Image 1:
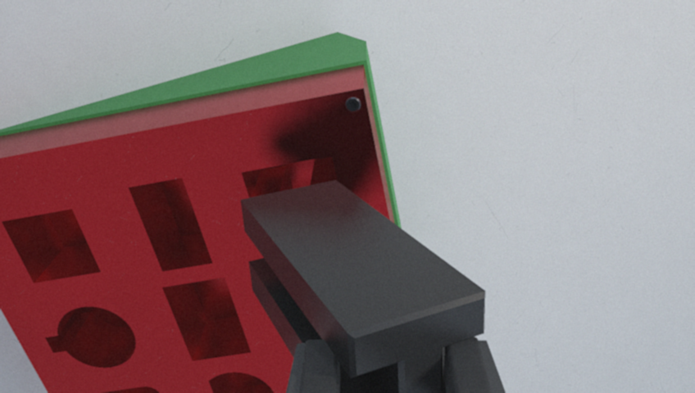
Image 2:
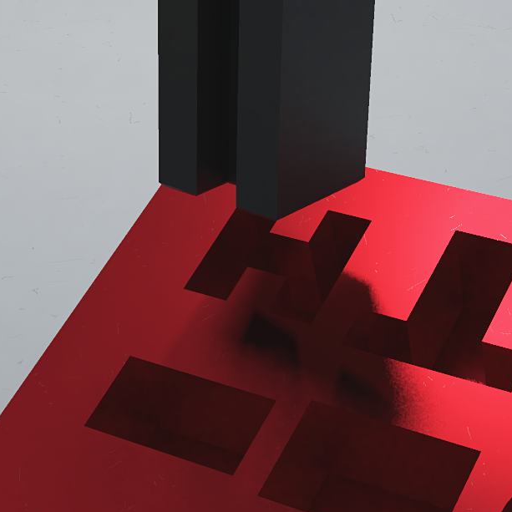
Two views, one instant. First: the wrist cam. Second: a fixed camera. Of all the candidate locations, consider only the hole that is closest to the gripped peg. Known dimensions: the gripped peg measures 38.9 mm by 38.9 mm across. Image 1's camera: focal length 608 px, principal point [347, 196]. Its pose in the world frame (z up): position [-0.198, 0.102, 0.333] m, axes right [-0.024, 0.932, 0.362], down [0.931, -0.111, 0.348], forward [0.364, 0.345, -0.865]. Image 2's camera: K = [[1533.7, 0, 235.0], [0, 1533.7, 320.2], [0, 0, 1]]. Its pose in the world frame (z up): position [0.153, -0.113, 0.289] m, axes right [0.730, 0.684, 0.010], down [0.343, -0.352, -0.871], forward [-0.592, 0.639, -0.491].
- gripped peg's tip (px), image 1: [293, 234]
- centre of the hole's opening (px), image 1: [297, 204]
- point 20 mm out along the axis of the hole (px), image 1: [292, 227]
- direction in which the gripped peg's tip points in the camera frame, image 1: [-0.40, -0.31, 0.86]
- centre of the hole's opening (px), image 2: [278, 254]
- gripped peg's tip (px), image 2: [262, 184]
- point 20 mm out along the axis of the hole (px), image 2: [266, 204]
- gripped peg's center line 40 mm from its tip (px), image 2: [266, 36]
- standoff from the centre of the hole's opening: 26.6 mm
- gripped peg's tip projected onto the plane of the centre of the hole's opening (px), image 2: [278, 251]
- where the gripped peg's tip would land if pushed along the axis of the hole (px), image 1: [299, 203]
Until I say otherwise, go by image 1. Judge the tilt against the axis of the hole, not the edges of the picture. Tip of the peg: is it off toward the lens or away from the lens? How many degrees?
Away from the lens, 12°
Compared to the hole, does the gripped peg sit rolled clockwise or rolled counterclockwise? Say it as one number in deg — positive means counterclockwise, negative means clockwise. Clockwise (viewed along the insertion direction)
-9
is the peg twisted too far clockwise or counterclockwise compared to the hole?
clockwise
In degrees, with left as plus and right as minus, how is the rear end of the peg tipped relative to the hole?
-23°
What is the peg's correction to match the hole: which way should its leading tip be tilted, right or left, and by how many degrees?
Right, 23 degrees
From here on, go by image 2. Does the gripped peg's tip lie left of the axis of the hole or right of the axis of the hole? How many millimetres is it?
right, 0.3 mm
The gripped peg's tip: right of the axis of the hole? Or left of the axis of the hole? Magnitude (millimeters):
right, 0.3 mm
